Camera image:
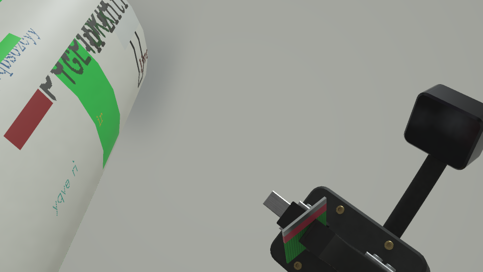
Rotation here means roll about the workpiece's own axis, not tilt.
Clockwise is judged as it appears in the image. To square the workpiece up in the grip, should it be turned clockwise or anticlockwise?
anticlockwise
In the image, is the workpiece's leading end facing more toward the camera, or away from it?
toward
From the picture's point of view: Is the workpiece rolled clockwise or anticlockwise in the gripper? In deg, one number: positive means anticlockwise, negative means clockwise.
-6
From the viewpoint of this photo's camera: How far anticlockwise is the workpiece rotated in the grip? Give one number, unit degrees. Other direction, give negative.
-6
